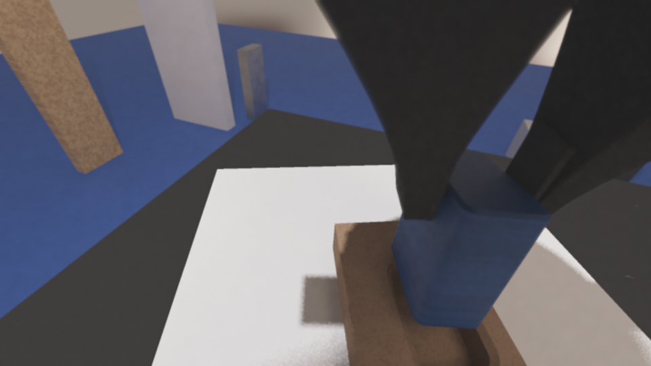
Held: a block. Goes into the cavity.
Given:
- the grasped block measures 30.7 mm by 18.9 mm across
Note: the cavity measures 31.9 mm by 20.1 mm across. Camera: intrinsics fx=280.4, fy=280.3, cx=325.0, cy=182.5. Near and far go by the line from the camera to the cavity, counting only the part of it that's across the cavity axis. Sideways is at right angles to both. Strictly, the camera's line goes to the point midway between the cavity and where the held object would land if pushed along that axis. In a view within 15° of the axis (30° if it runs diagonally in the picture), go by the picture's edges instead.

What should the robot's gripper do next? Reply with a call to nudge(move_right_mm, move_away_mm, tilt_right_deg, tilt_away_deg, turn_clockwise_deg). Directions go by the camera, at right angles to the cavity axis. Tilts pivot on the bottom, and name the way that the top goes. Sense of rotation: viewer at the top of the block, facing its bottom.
nudge(5.3, -4.1, 2, -8, -6)
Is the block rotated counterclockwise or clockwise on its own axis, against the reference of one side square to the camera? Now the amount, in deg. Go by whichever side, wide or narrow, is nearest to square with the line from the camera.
counterclockwise, 35°
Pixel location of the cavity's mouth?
(436, 309)
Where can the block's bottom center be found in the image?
(429, 280)
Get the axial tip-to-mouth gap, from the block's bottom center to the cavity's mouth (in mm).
4.4 mm
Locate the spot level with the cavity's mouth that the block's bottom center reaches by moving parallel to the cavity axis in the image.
(425, 288)
